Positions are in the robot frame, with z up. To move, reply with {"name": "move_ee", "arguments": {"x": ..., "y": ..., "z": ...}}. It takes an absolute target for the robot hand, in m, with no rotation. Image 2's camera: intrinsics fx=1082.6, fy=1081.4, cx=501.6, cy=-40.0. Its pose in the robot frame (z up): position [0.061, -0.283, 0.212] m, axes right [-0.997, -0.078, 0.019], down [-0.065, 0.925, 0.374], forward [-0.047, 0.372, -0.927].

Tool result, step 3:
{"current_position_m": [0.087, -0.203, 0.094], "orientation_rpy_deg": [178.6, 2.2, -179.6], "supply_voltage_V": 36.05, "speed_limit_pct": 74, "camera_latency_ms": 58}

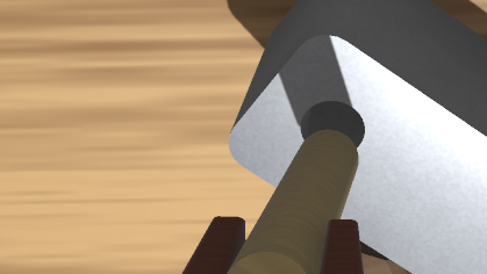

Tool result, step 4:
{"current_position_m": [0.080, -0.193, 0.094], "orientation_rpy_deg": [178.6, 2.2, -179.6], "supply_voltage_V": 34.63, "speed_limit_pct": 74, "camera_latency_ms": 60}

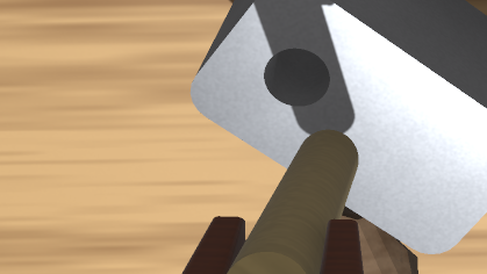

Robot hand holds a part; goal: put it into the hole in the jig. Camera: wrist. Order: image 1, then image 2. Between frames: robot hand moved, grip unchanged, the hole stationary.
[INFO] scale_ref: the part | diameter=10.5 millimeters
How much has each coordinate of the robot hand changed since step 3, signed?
[-0.007, 0.010, 0.000]
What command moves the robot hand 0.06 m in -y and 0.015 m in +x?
{"name": "move_ee", "arguments": {"x": 0.095, "y": -0.253, "z": 0.094}}
